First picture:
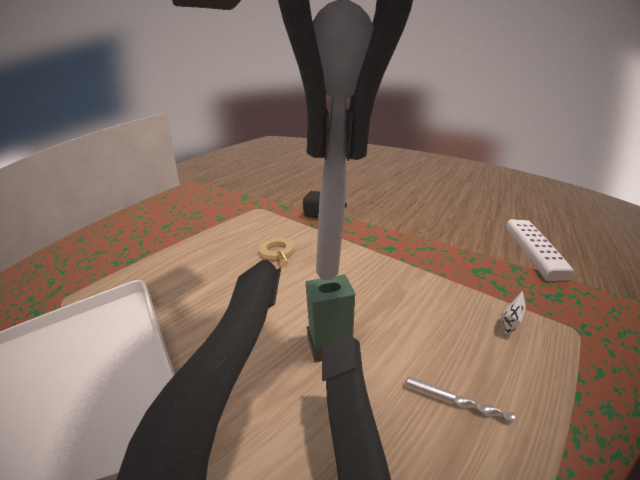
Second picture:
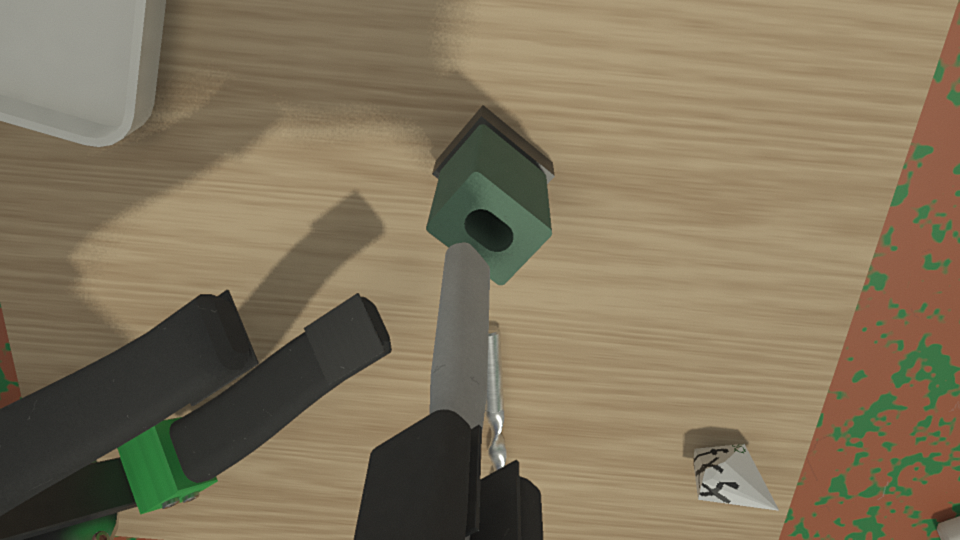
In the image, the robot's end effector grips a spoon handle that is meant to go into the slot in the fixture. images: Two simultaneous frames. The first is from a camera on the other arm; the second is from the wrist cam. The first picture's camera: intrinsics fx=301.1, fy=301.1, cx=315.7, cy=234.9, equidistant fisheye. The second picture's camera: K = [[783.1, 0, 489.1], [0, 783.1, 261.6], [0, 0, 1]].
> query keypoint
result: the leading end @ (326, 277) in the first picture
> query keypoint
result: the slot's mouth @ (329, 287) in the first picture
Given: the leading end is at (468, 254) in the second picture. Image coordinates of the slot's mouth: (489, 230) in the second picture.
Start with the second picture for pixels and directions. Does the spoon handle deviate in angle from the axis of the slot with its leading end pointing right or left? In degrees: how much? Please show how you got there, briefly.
Leading end at (468, 254)
30 mm back along its center line: (462, 333)
If it were straight, that would be at (460, 321)
The difference has a component of 3.7 px right
At about 5.12 px/mm, that's 3.7 / 5.12 = 0.7 mm
Its back end leans asin(0.7 / 30) = 1° that way, so its leading end points left
Answer: 1° left
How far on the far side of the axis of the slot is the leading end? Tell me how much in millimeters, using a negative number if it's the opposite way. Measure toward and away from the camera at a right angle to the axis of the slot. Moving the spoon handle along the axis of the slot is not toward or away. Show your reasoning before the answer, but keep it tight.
The second picture: leading end at (468, 254), slot at (489, 230)
The first picture: leading end at (326, 277), slot at (329, 287)
Let g be the gap along the axis, d the offset away from the second picture's camera, and s the offset to the right in the second picture
s ≈ -4.2 mm
In the second picture it looks 5.8 mm out along the axis: 0.41 g + 0.91 d + 0.03 s = 5.8
In the first picture it looks 5.4 mm out along the axis: 0.78 g - 0.41 d + 0.46 s = 5.4
Solving: g = 10.4 mm, d = 1.8 mm
Answer: 1.8
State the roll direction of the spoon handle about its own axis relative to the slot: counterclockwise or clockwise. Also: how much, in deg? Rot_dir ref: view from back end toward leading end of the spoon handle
12° clockwise
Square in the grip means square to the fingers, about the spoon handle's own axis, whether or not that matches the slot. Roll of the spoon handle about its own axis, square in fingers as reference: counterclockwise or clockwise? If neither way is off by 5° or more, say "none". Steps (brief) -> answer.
Across its leading end, its midline runs from (461, 259) to (475, 249)
Square in the fingers, that would run from (461, 259) to (475, 249)
So it's rolled about 0°
Answer: none
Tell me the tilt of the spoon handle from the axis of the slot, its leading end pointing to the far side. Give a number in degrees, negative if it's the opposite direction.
-5
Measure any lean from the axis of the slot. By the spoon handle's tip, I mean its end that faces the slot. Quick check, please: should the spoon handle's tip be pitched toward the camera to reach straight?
No
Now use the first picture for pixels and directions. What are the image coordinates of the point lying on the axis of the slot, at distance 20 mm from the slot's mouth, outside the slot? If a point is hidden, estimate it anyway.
(329, 257)
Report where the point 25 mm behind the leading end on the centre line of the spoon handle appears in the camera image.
(329, 237)
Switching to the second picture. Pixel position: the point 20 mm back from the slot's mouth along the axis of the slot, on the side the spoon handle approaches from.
(486, 268)
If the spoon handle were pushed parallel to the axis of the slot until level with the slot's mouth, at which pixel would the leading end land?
(470, 236)
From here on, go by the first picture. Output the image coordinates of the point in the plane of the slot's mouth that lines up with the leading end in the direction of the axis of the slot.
(327, 292)
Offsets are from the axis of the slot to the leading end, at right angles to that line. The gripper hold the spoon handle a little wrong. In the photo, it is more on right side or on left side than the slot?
Left side
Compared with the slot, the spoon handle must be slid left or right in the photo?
Right
